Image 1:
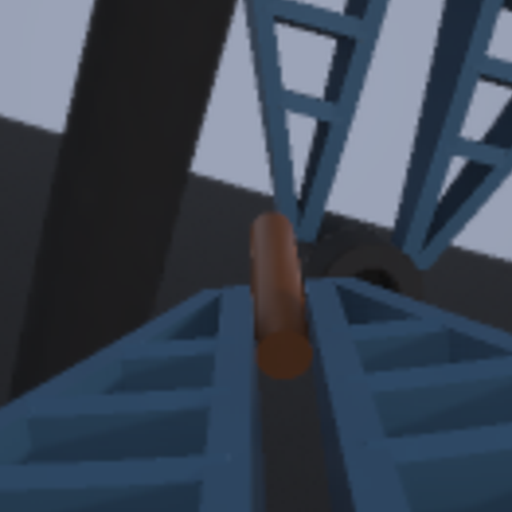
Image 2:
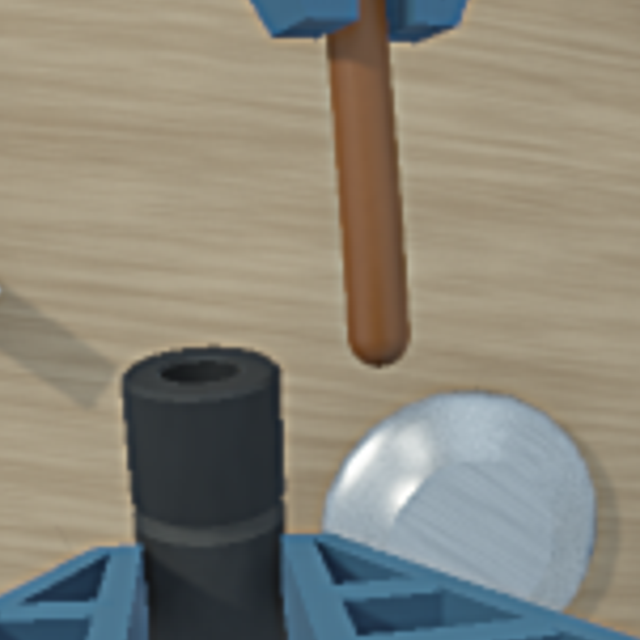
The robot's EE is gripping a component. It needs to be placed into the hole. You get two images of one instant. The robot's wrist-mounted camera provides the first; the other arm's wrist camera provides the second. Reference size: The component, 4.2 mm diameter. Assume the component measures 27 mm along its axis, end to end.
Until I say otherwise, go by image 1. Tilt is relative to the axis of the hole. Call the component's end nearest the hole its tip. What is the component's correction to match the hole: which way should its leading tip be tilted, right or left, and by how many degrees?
Left, 4 degrees
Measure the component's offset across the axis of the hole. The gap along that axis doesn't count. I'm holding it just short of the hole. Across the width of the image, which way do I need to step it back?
To the right.
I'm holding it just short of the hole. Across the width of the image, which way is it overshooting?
To the left.
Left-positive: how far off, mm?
10.3 mm
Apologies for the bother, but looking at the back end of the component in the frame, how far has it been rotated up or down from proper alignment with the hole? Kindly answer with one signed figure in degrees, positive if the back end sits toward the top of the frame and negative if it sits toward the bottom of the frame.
-14°
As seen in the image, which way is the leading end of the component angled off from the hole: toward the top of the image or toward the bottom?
top
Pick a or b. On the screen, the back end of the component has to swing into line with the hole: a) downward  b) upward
b
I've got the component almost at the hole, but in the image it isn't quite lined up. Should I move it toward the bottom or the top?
bottom
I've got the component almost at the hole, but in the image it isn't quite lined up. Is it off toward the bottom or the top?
top
